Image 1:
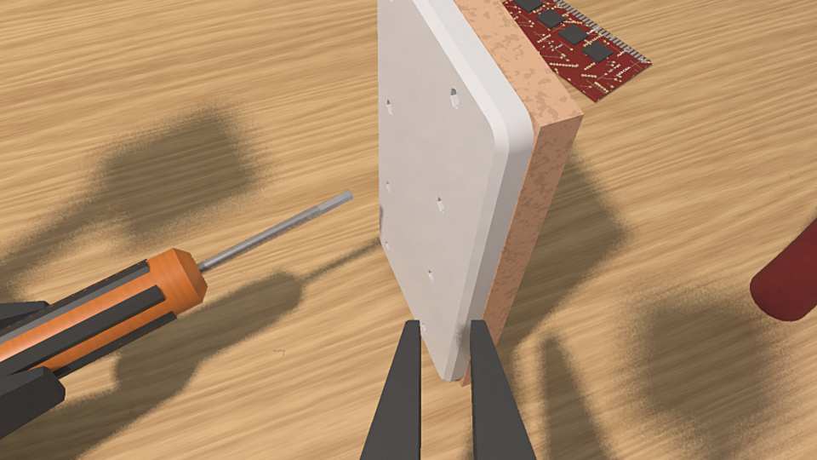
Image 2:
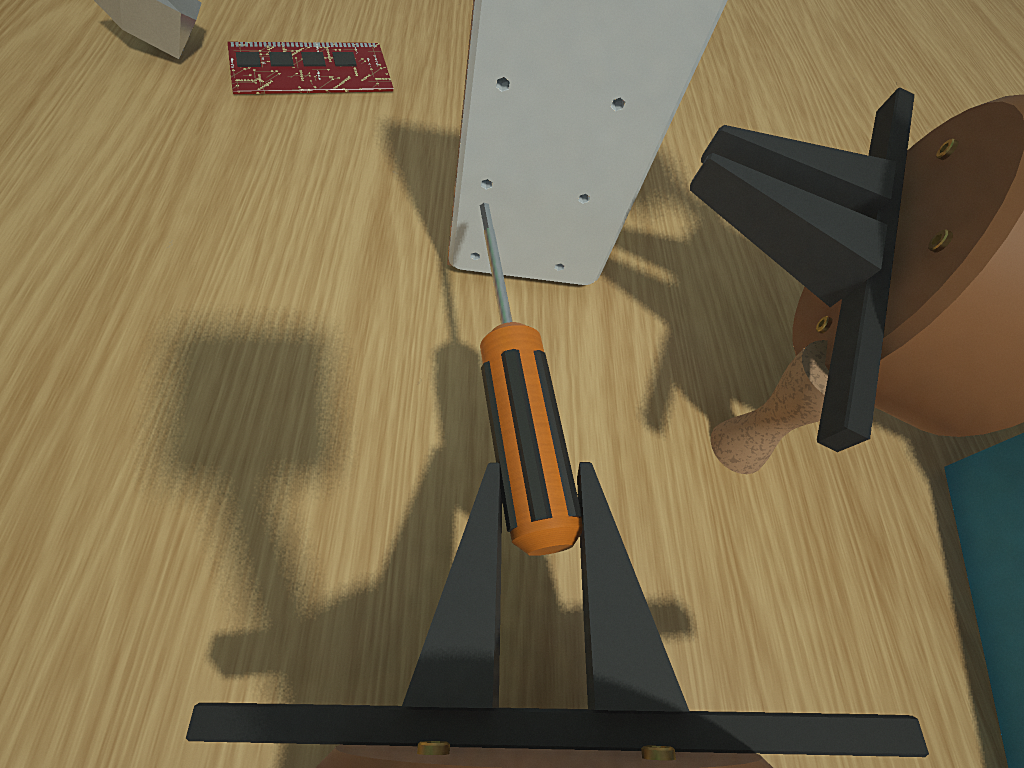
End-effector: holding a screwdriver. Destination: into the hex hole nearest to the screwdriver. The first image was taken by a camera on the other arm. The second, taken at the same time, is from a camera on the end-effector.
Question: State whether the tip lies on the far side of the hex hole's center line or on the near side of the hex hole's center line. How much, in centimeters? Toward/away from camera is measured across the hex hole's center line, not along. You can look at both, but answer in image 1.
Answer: Near side, 0.06 cm
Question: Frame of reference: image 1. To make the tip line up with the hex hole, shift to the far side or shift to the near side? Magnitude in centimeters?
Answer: Far side, 0.06 cm
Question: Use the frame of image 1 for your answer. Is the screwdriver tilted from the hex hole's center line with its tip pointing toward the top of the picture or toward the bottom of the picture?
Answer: Up
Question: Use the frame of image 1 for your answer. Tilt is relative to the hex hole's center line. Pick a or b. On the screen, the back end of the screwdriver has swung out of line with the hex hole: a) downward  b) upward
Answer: a
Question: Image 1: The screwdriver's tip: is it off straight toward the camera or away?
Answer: Away, by 4.6°.
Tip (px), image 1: x=350, y=194
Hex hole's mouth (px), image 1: x=388, y=186
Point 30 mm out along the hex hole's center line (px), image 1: x=284, y=217
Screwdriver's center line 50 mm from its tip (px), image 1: x=179, y=279
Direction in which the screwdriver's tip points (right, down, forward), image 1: [0.84, -0.45, 0.29]
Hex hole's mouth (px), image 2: x=486, y=184
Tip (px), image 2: x=484, y=206
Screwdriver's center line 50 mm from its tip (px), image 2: x=512, y=350
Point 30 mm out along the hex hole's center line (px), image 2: x=483, y=256
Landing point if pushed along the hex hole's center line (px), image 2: x=485, y=181
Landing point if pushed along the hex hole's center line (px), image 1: x=387, y=183
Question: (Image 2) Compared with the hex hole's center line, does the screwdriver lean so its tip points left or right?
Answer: Left
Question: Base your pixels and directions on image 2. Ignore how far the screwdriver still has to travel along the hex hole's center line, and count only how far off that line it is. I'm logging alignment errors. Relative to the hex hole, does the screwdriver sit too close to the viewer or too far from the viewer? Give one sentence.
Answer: It sits too close to the viewer.
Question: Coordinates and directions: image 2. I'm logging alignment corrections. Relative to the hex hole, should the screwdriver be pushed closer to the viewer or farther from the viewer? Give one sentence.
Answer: It should be pushed farther from the viewer.
